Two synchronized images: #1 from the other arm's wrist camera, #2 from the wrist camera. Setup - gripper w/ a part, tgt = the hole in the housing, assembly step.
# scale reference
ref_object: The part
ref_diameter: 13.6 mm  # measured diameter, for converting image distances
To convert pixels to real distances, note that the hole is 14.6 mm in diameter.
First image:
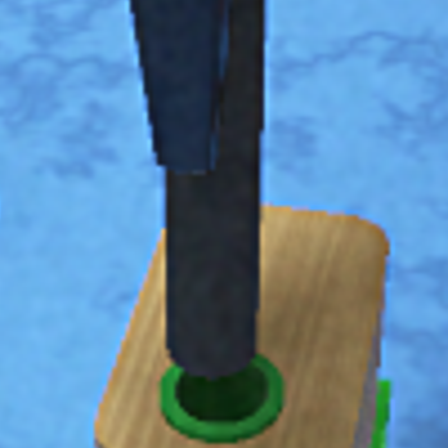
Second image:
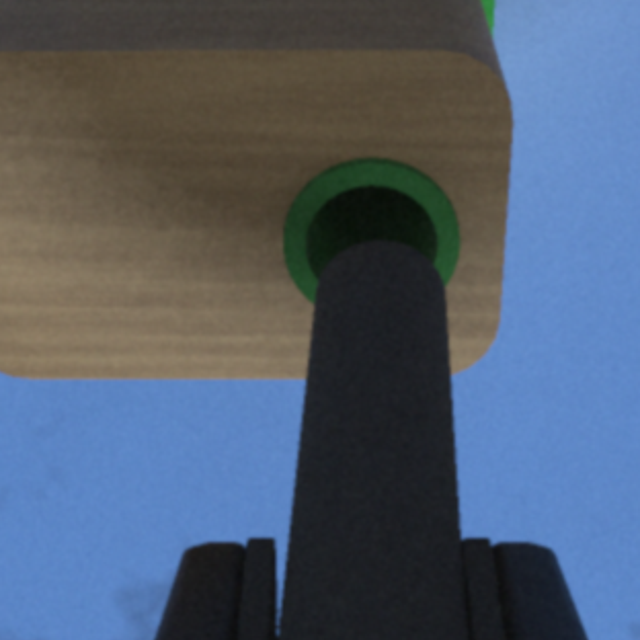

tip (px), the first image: [212, 351]
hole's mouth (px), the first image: [222, 389]
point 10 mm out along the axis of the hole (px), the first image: [222, 342]
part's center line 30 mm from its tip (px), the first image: [213, 193]
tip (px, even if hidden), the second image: [380, 295]
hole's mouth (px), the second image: [371, 246]
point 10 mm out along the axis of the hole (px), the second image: [373, 289]
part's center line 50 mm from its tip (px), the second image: [372, 622]
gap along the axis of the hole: 9 mm
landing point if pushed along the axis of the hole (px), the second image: [378, 257]
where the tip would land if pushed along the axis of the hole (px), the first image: [212, 392]
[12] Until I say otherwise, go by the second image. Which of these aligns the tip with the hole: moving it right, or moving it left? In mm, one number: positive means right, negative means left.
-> -1
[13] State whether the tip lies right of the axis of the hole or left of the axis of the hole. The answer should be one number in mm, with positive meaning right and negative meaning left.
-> +1
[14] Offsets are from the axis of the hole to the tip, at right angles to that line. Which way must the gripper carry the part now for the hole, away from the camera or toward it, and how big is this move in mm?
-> Toward the camera, 1 mm.
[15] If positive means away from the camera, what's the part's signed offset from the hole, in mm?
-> +1 mm
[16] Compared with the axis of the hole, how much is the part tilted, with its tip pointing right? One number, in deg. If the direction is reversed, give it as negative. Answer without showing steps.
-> +2
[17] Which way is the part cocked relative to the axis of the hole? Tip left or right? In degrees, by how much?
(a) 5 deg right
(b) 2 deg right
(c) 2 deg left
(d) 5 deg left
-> b
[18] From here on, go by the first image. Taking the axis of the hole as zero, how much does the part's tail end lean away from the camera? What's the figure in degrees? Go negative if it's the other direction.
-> +2
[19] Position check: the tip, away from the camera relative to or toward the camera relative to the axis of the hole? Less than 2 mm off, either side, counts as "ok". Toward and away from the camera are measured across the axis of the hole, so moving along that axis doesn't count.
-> ok
